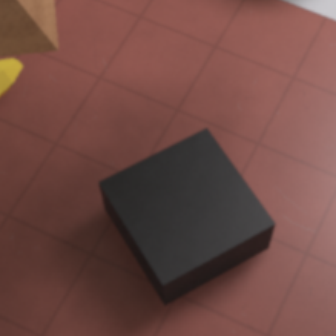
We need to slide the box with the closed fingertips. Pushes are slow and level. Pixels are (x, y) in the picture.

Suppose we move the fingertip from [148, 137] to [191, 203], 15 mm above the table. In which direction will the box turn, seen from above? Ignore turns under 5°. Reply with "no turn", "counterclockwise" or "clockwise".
clockwise
